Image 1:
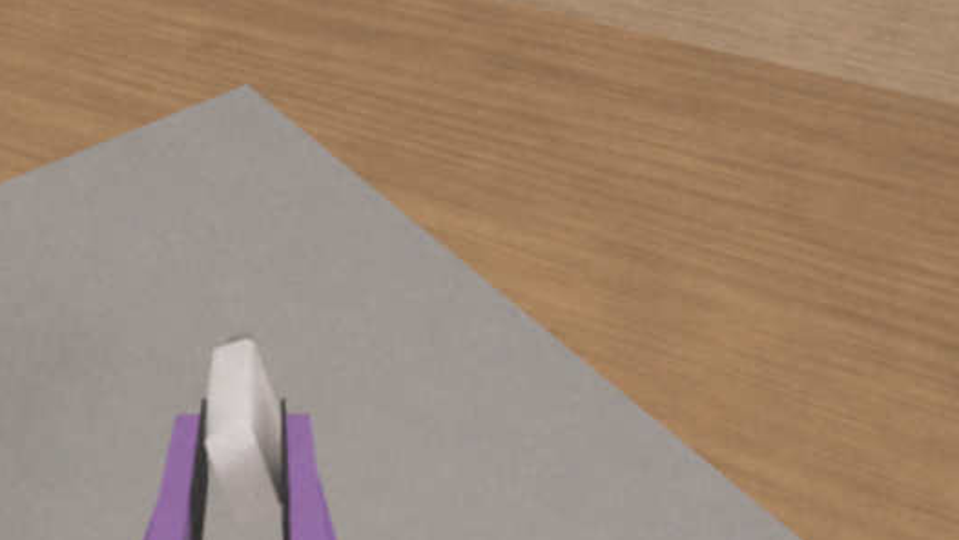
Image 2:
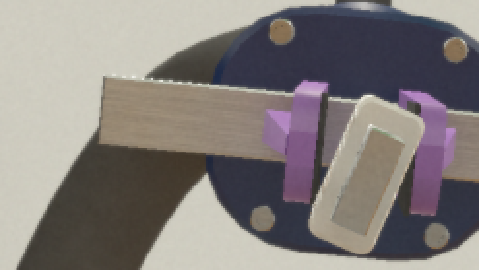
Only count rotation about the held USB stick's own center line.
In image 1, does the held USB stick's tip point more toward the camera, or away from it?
Away
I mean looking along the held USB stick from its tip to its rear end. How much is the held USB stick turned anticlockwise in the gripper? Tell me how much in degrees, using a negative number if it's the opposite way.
-18
